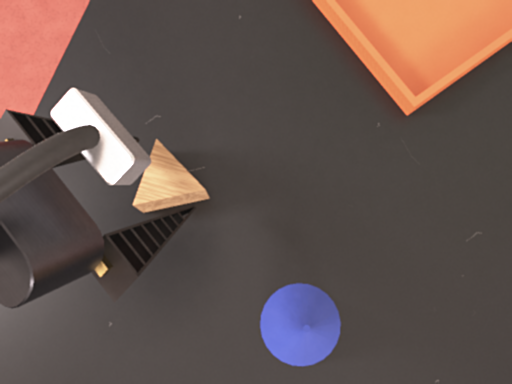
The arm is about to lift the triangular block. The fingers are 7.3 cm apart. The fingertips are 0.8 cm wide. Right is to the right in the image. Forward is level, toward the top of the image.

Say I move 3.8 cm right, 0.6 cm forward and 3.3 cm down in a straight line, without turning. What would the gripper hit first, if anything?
The triangular block
